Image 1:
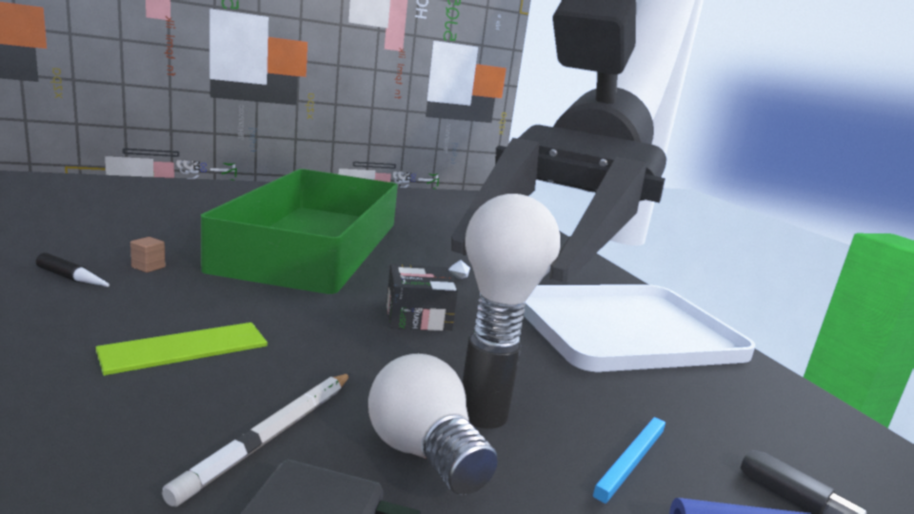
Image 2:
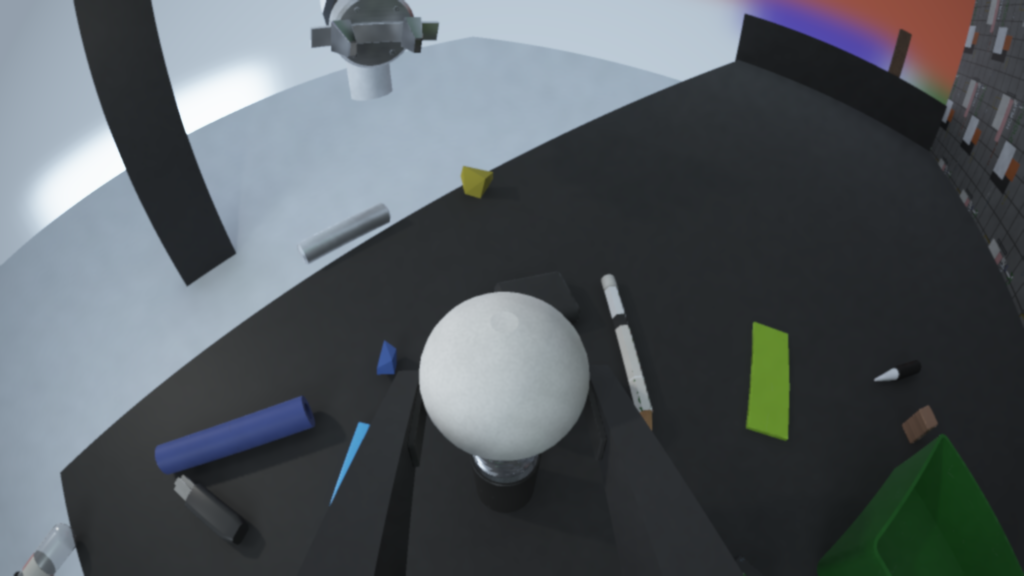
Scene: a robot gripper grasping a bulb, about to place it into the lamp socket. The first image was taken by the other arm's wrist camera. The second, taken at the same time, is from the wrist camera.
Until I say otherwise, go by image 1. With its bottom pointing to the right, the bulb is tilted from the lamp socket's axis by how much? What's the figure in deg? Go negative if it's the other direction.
0

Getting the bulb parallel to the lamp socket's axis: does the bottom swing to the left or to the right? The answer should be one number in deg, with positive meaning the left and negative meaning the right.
0
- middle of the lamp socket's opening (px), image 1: [494, 341]
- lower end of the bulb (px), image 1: [496, 337]
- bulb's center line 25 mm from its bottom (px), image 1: [503, 295]
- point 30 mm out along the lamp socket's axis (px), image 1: [503, 291]
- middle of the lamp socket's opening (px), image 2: [505, 452]
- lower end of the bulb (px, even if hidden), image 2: [504, 450]
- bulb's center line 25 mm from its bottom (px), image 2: [504, 423]
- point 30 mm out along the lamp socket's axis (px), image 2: [505, 420]
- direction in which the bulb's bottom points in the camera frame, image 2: [-0.02, 0.71, 0.70]
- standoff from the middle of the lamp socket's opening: 3 mm
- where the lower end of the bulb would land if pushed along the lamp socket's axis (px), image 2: [504, 452]
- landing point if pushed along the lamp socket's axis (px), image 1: [495, 341]
